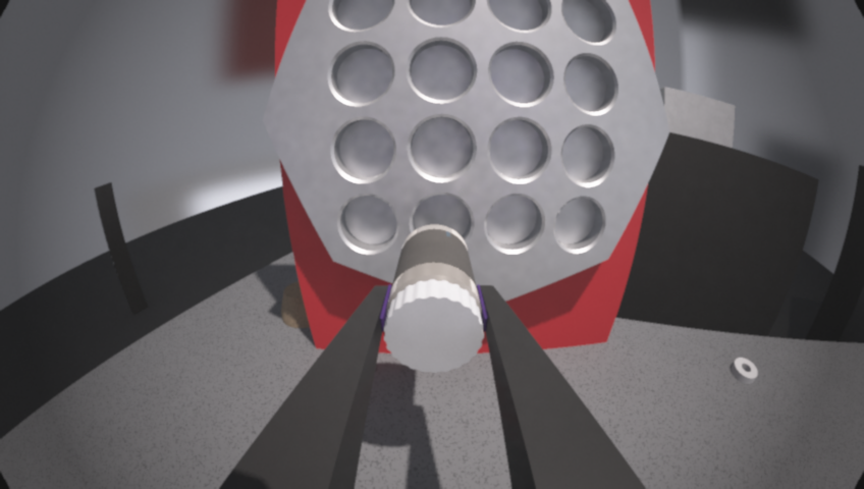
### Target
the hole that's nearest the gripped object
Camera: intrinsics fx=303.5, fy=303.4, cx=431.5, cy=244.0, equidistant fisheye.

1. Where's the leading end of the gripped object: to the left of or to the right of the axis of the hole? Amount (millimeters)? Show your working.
Leading end at (434, 255), hole at (441, 224)
Gap along the axis ≈ 40.3 mm
Pushed straight in, it lands at (434, 232)
Its miss has a component of 7.5 px to the left
Scale that way ≈ 1.39 px/mm
Offset = 7.5 / 1.39 = 5.4 mm
Answer: left, 5.4 mm
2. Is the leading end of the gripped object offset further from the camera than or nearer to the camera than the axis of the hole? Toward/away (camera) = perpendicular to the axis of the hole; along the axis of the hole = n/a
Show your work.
Leading end at (434, 255), hole at (441, 224)
Gap along the axis ≈ 40.3 mm
Pushed straight in, it lands at (434, 232)
Its miss has a component of 7.6 px further from the camera
Scale that way ≈ 1.31 px/mm
Offset = 7.6 / 1.31 = 5.8 mm
Answer: further
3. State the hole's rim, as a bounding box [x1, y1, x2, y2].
[412, 195, 471, 251]
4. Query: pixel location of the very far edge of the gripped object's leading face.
(435, 281)
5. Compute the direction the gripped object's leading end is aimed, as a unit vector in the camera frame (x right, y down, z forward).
[0.01, -0.38, 0.93]
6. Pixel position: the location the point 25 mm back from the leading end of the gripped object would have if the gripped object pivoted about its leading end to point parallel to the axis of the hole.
(434, 274)
